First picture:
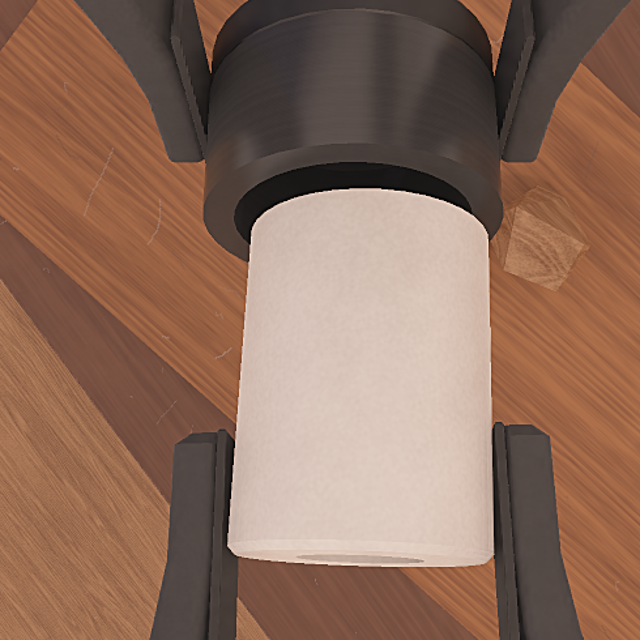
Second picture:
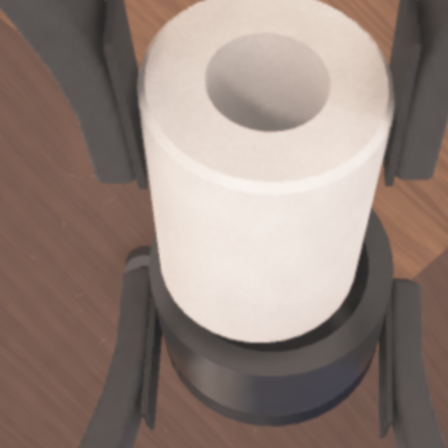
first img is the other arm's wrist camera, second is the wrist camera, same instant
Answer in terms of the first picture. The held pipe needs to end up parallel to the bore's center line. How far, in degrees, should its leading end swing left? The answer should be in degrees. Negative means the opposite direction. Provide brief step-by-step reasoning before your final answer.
Leading end at (369, 243)
30 mm back along its center line: (363, 427)
If it were straight, that would be at (371, 425)
The difference has a component of 7.6 px left
At about 6.67 px/mm, that's 7.6 / 6.67 = 1.1 mm
Its back end leans asin(1.1 / 30) = 2° that way, so its leading end points right
Answer: 2
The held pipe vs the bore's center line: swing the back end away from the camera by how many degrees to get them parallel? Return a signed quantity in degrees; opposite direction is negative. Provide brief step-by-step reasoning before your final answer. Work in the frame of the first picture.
Leading end at (369, 243)
30 mm back along its center line: (363, 427)
If it were straight, that would be at (371, 425)
The difference has a component of 1.3 px away from the camera
At about 1.56 px/mm, that's 1.3 / 1.56 = 0.8 mm
Its back end leans asin(0.8 / 30) = 2° that way, so its leading end points toward the camera
Answer: -2
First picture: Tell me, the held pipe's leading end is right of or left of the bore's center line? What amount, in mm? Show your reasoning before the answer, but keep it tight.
Leading end at (369, 243), bore at (353, 223)
Gap along the axis ≈ 3.7 mm
Pushed straight in, it lands at (369, 223)
Its miss has a component of 15.8 px right
Scale that way ≈ 6.13 px/mm
Offset = 15.8 / 6.13 = 2.6 mm
Answer: 2.6 mm right
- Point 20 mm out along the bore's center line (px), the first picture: (353, 339)
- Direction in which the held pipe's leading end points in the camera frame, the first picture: [0.03, -0.95, 0.32]
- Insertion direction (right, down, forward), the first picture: [0.00, -0.94, 0.34]
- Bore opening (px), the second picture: (272, 262)
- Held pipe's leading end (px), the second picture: (258, 254)
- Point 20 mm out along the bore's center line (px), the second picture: (272, 208)
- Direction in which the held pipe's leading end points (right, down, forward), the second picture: [-0.08, 0.41, 0.91]
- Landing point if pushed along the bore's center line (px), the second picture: (259, 263)
